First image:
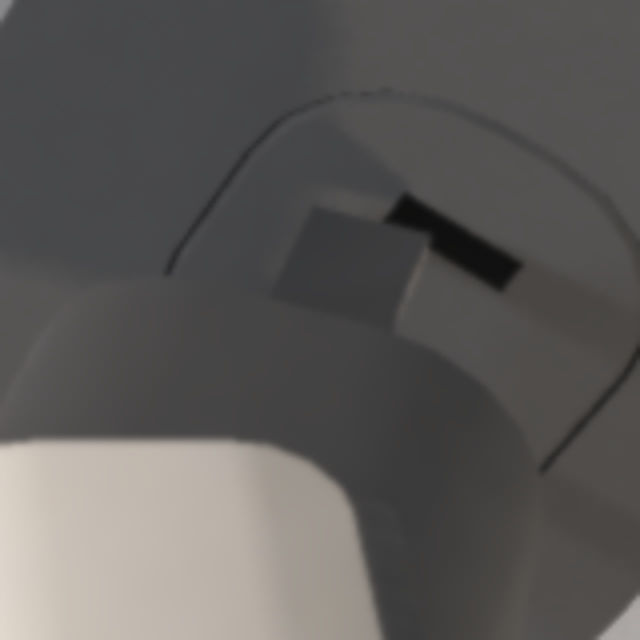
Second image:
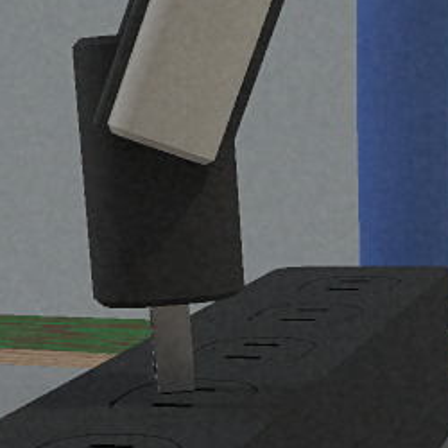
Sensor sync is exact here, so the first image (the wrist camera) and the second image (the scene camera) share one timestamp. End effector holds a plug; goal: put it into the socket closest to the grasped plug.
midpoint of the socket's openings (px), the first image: (394, 315)
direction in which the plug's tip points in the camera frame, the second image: [0.09, 0.98, 0.18]
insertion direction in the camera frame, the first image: [0.38, -0.50, 0.77]
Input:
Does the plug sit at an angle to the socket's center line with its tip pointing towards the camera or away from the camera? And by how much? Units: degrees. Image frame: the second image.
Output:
1 deg towards
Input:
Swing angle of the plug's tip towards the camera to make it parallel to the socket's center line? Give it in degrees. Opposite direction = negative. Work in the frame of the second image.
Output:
-1
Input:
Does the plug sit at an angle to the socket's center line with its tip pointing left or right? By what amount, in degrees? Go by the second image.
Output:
1 deg right
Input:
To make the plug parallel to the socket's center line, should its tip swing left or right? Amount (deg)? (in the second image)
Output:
1 deg left
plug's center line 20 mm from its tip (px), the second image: (165, 272)
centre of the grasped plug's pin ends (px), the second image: (174, 385)
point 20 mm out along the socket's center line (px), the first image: (303, 555)
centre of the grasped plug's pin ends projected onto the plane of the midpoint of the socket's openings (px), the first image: (367, 298)
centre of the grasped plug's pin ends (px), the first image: (358, 320)
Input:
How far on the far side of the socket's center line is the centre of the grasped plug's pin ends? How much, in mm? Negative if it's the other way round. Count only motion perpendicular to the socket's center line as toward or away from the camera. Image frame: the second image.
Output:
0.6
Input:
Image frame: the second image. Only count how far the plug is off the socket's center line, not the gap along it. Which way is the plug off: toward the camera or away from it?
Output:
Away from the camera, 0.6 mm.
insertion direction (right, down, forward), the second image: [0.06, 0.98, 0.19]
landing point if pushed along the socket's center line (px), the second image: (175, 396)
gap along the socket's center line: 2.0 mm
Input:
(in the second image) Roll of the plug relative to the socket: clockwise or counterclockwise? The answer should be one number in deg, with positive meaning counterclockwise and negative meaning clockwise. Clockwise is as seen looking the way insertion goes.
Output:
23
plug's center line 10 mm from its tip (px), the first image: (308, 433)
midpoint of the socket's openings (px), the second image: (184, 397)
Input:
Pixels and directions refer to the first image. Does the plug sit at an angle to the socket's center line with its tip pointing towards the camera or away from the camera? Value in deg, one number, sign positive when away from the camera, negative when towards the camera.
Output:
0
